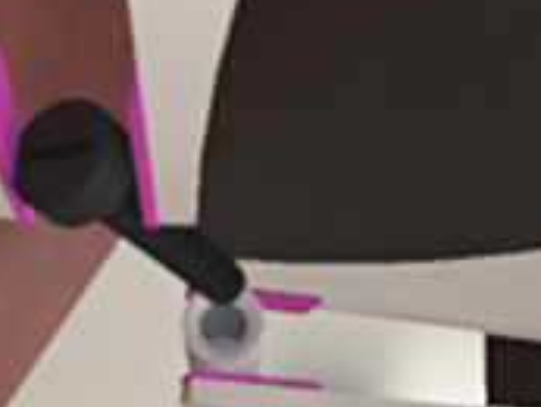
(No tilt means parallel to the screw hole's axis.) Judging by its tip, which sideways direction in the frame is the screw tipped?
Right
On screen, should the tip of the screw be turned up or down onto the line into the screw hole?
up
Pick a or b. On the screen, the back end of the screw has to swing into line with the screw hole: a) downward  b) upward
a
